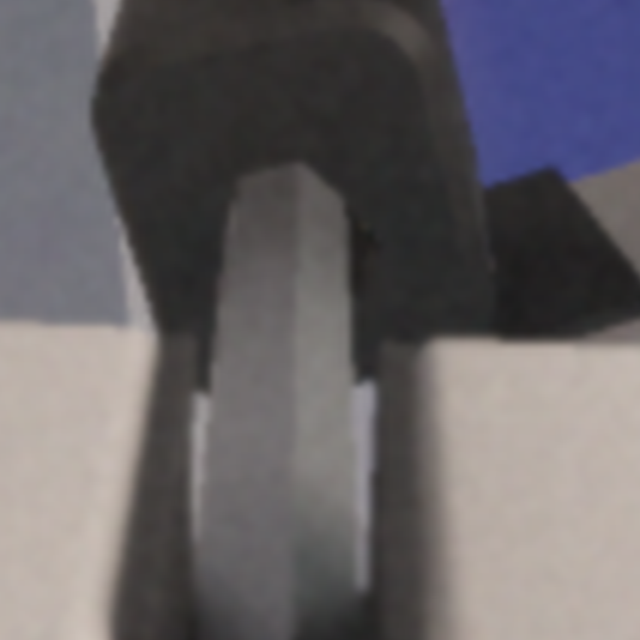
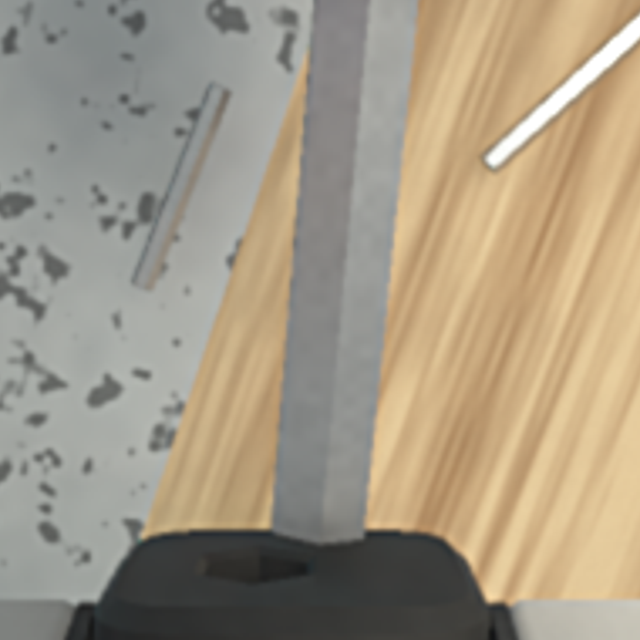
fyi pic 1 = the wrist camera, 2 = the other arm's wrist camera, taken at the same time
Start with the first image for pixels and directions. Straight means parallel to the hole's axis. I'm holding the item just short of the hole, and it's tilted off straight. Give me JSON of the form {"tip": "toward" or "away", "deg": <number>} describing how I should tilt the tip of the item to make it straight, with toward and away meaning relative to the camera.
{"tip": "toward", "deg": 5}

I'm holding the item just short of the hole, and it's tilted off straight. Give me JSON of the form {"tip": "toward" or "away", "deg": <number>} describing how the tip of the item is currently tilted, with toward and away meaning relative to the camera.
{"tip": "away", "deg": 5}

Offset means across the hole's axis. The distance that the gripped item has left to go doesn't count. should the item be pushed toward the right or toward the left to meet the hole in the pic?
toward the right

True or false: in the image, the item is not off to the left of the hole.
False

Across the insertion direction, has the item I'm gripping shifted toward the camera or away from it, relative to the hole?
It has shifted toward the camera.

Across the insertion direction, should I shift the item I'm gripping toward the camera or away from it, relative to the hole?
I should shift it away from the camera.
